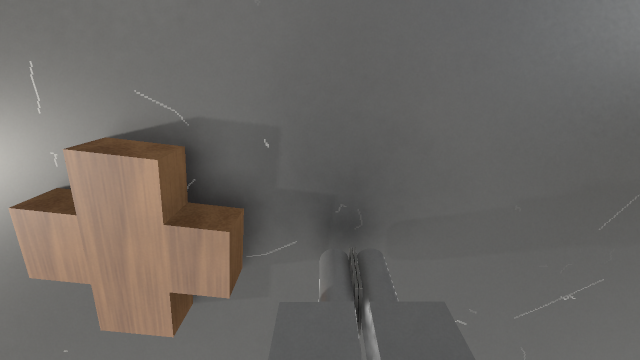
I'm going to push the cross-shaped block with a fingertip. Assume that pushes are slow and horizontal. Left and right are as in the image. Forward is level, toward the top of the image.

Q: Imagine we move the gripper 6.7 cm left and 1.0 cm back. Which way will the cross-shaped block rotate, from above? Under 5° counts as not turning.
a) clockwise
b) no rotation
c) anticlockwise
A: a

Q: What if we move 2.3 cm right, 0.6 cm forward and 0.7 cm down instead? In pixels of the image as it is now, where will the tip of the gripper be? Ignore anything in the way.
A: (407, 245)
